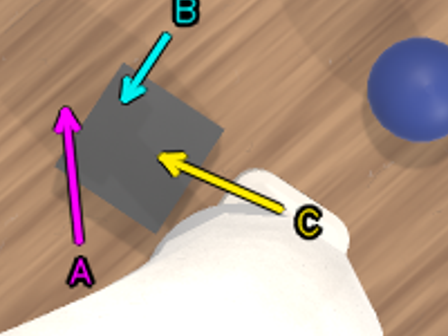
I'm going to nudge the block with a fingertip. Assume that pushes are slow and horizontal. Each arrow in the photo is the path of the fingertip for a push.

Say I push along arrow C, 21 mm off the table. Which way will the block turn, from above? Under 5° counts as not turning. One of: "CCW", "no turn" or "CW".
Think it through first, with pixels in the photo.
The push goes from [280, 209] to [162, 157].
In the photo, it goes mostly left.
The center of mass is at [140, 146].
The push's line passes through the center of mass.
Pushing left, through the center of mass, slides it with almost no turn.
Answer: no turn
